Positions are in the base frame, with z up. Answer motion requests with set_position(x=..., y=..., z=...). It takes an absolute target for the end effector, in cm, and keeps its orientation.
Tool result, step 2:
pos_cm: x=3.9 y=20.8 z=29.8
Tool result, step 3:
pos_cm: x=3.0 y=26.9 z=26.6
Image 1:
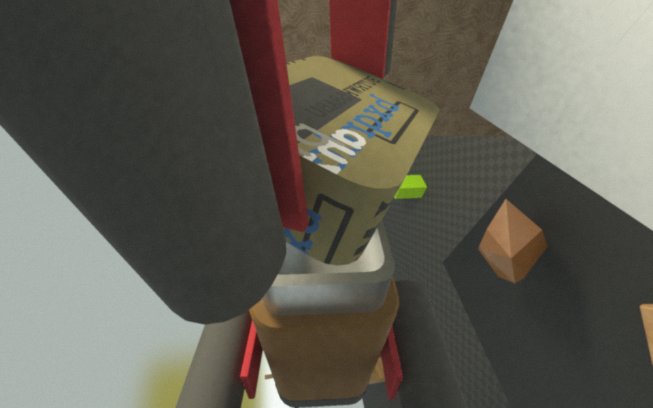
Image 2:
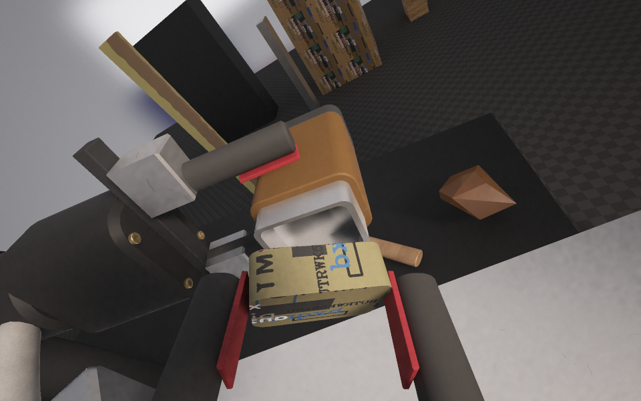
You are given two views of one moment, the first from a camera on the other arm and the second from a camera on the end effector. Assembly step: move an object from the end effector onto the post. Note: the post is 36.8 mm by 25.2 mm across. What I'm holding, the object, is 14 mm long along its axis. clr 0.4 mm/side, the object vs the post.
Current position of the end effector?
x=3.0 y=26.9 z=26.6
